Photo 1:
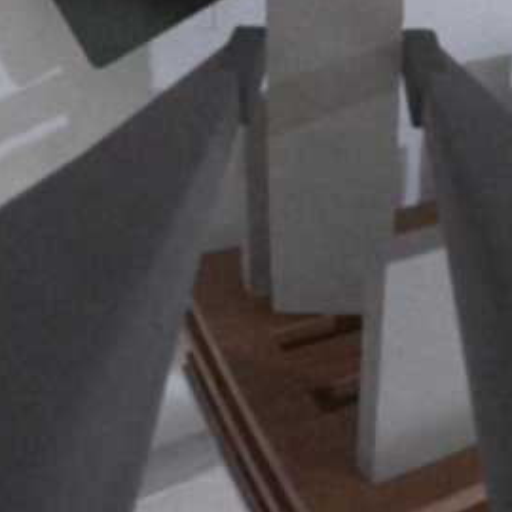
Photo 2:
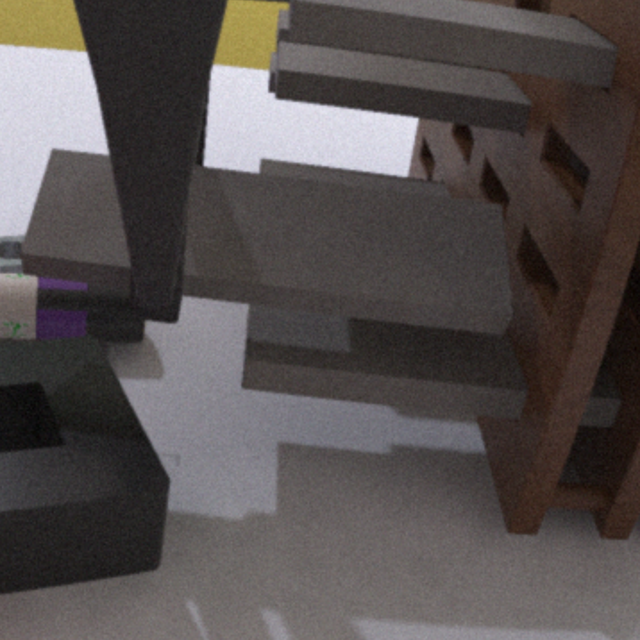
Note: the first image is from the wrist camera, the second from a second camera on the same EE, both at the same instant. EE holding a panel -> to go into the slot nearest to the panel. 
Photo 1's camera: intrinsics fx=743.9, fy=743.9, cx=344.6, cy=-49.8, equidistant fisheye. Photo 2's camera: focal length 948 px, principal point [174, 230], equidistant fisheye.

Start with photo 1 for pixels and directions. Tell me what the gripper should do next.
Turn the panel 26° counterclockwise, as seen from its tail end. Then push it straight in.
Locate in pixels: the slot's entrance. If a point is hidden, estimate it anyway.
[330, 326]
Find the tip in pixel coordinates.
[330, 305]
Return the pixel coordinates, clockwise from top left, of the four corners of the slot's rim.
[271, 331], [374, 304], [388, 320], [283, 350]
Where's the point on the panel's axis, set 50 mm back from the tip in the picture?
[333, 104]
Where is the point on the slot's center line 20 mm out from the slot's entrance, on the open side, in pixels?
[331, 257]
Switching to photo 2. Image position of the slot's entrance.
[535, 272]
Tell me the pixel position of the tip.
[503, 267]
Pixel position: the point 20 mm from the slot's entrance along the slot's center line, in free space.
[432, 258]
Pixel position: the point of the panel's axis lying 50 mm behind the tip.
[232, 233]
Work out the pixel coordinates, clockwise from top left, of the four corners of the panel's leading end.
[502, 205], [514, 314], [503, 334], [493, 226]
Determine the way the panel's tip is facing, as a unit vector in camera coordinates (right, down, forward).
[0.99, 0.12, -0.06]
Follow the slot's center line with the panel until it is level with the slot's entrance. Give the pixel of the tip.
[535, 272]
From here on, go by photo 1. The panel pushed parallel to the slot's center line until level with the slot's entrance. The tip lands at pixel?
[330, 326]
